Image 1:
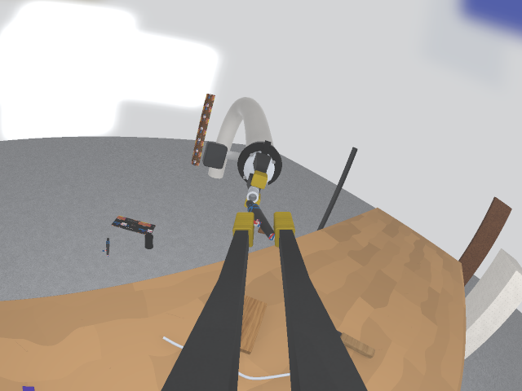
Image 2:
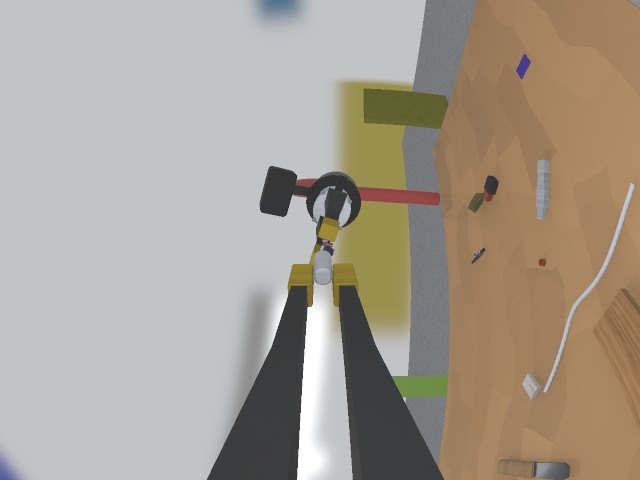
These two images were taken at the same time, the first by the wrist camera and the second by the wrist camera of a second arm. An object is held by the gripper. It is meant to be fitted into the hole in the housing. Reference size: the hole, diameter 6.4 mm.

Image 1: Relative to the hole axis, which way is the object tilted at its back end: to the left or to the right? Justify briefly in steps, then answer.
Tip at [249, 203]
50 mm back along its center line: [270, 233]
If it were straight, that would be at [243, 230]
The difference has a component of 26.7 px to the right
At about 1.76 px/mm, that's 26.7 / 1.76 = 15.2 mm
Its back end leans asin(15.2 / 50) = 18° that way, so its tip points to the left
So: right
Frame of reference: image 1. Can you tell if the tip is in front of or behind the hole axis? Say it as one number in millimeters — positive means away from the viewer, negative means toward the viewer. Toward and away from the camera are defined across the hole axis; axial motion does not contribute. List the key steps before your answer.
Image 1: tip at [249, 203], hole at [252, 197]
Image 2: tip at [328, 252], hole at [322, 257]
Let g be the gap along the axis, d the offset away from image 1's camera, and s the offset to the right in image 1
s ≈ -1.4 mm
In image 1 it looks 4.9 mm out along the axis: 0.29 g + 0.96 d + 0.01 s = 4.9
In image 2 it looks 3.3 mm out along the axis: 0.41 g - 0.1 d - 0.91 s = 3.3
Solving: g = 5.8 mm, d = 3.4 mm
So: 3.4
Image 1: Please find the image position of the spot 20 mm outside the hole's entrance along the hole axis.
[251, 205]
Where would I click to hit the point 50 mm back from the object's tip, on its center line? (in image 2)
[324, 246]
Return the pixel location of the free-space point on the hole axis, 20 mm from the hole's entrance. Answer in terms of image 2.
[322, 244]
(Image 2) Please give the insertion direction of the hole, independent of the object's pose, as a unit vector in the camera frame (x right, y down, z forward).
[0.00, 0.35, -0.94]
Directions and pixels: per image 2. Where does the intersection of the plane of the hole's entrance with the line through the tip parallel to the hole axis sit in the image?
[328, 256]
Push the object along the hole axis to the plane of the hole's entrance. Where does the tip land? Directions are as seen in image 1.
[250, 201]
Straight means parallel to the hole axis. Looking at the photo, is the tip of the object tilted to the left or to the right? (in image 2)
To the right.
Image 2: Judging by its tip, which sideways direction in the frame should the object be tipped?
Left
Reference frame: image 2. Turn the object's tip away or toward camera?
away
